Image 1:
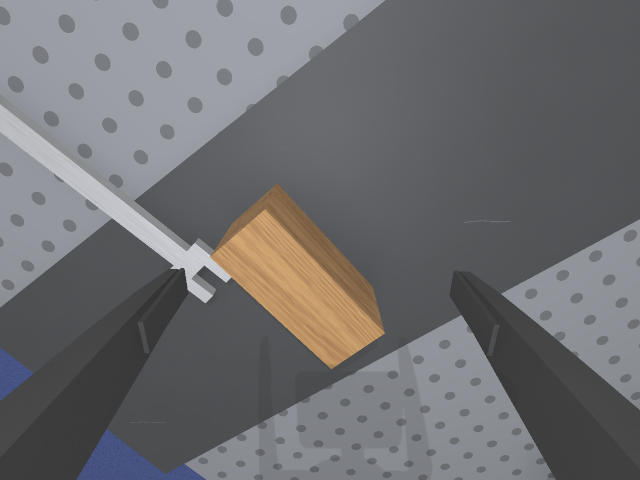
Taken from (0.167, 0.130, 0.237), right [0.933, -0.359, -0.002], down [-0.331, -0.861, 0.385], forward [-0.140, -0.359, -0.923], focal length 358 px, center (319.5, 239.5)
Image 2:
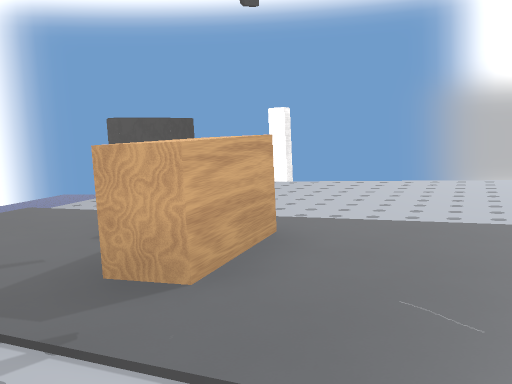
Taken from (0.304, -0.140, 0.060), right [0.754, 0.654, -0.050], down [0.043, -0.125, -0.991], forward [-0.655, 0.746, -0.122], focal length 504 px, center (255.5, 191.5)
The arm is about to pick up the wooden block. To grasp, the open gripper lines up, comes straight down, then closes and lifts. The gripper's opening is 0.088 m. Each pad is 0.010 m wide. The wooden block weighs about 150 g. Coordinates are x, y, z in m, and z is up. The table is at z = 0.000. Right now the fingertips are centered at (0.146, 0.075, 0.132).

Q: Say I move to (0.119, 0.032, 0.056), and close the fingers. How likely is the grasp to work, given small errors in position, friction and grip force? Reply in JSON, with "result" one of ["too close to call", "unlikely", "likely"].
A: {"result": "too close to call"}
